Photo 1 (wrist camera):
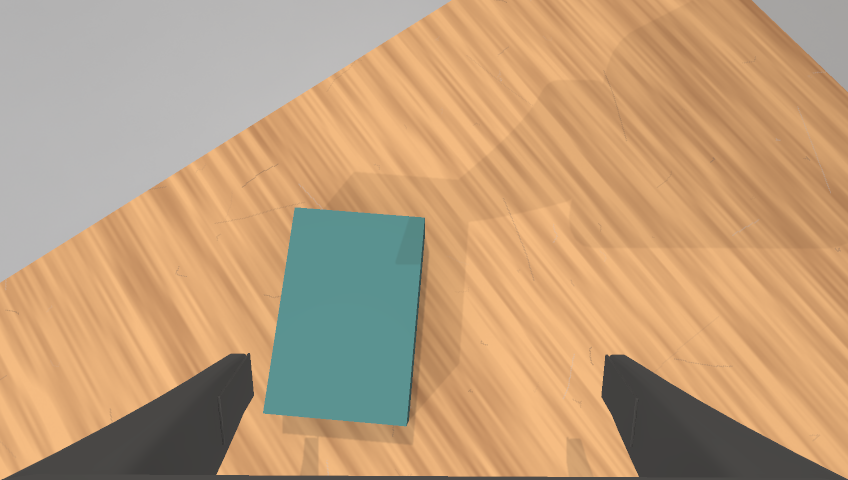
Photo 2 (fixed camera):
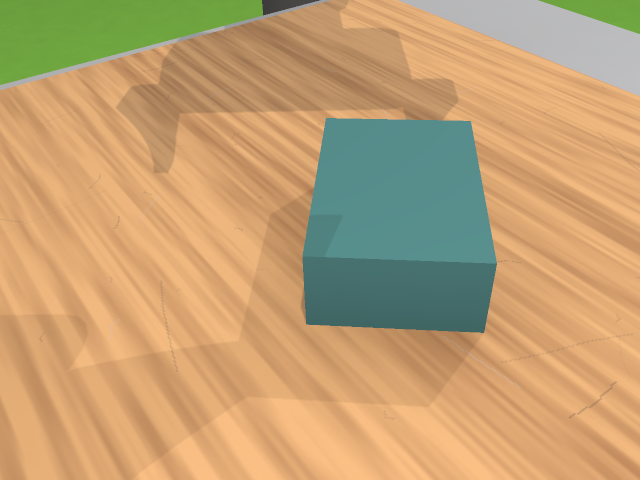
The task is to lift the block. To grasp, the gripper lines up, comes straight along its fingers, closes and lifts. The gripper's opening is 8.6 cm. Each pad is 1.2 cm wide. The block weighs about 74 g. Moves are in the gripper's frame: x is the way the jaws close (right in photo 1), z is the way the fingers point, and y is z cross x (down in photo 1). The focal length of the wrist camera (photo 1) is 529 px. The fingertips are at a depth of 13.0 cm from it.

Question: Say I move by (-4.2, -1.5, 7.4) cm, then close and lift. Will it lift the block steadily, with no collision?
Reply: Yes

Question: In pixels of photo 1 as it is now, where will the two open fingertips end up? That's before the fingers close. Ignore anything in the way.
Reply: (200, 237) and (430, 237)

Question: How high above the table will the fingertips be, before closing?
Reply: 1.6 cm
